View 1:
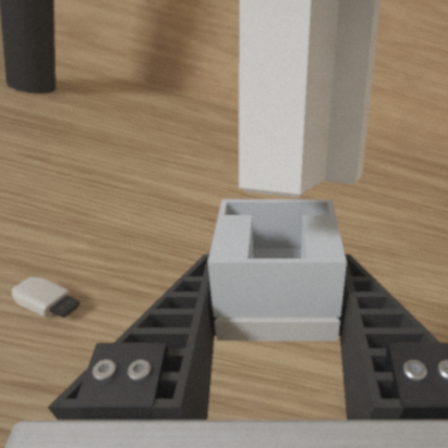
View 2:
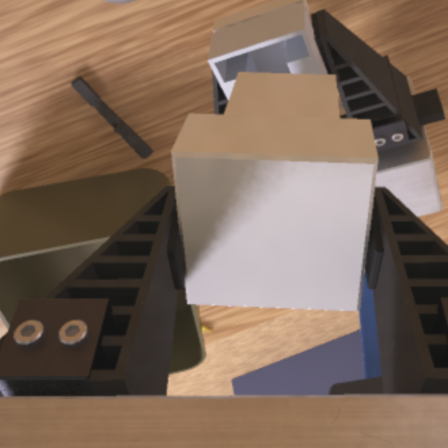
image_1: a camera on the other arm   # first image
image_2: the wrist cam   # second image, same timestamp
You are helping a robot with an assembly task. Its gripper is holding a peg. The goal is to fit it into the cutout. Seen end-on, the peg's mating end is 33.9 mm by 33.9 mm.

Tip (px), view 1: (290, 184)
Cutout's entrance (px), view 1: (277, 227)
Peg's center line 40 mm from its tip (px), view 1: (298, 22)
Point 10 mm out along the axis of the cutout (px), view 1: (277, 198)
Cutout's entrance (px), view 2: (273, 86)
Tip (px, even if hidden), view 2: (286, 117)
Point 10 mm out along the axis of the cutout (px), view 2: (273, 102)
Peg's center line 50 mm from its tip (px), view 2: (278, 187)
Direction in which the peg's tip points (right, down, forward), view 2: [0.04, -0.54, 0.84]
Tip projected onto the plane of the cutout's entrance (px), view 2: (285, 91)
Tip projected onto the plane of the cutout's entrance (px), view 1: (289, 233)
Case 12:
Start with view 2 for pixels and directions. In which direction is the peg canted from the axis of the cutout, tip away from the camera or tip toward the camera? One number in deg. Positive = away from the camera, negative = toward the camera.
14
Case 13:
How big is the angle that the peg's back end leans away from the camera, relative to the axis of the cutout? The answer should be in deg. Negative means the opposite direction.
-14
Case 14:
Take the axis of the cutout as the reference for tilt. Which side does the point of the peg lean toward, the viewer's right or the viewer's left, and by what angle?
The viewer's right, 3°
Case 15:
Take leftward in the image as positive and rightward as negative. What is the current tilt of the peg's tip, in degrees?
-3°
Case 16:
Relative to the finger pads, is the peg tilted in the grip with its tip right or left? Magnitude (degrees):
Right, 3°
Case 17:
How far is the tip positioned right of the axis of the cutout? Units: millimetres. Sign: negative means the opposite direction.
4.8
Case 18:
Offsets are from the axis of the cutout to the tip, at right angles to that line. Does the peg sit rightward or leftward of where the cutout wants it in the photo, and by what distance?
Rightward, 4.8 mm
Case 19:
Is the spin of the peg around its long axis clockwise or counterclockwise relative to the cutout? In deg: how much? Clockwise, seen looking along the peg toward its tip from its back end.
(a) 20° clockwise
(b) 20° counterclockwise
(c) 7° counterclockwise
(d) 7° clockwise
a
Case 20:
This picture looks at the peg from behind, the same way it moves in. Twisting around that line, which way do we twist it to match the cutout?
Counterclockwise.
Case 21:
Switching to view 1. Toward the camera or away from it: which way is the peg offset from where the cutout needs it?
Toward
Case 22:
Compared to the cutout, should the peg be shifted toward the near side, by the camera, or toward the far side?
Toward the far side, 3.6 mm.
